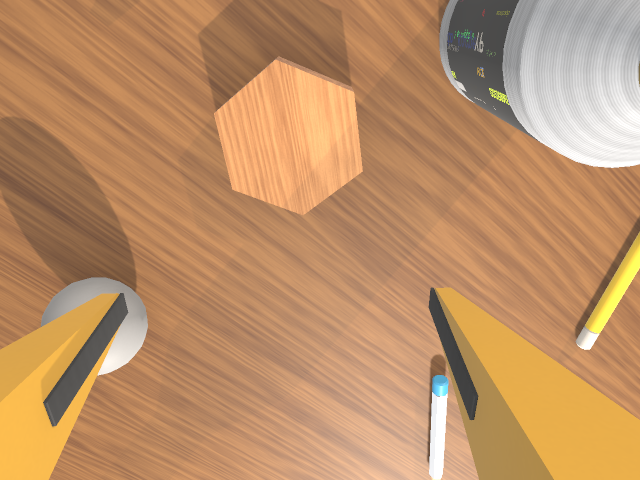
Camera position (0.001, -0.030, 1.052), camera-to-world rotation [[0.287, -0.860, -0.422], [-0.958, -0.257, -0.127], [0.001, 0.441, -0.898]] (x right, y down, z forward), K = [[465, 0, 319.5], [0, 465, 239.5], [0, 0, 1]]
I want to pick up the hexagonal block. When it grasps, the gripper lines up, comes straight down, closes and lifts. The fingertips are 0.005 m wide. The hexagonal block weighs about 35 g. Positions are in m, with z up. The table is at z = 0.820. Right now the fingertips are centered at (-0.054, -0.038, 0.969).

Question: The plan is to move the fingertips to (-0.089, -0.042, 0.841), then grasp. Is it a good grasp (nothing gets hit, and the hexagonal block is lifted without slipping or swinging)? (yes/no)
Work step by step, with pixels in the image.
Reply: Open fingertips: (224, 215) and (354, 213)
Their height above the table: 0.021 m
Way in: clear.
Between the pads: nothing. They close 0.005 m short of it.
Answer: no

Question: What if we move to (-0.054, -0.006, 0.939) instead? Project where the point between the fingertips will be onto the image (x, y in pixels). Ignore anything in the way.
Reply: (170, 206)
